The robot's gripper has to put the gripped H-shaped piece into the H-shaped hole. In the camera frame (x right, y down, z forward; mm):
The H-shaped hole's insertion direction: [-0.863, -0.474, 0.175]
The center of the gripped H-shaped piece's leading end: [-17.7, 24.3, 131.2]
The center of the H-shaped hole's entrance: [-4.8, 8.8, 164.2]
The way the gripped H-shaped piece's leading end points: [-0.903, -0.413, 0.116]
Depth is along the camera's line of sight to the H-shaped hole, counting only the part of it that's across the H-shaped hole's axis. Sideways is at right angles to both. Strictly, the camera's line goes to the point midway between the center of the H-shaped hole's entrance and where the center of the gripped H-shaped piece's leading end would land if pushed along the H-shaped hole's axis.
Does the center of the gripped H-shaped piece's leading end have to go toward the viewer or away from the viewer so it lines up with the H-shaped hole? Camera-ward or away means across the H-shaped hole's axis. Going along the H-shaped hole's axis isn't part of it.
away
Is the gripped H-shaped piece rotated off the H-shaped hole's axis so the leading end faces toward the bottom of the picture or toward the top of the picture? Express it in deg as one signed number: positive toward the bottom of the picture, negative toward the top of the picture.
5
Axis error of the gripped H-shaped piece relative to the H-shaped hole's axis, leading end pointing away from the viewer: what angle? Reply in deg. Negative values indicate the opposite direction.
-3
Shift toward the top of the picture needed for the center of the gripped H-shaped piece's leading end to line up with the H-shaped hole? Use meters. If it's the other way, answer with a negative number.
0.024
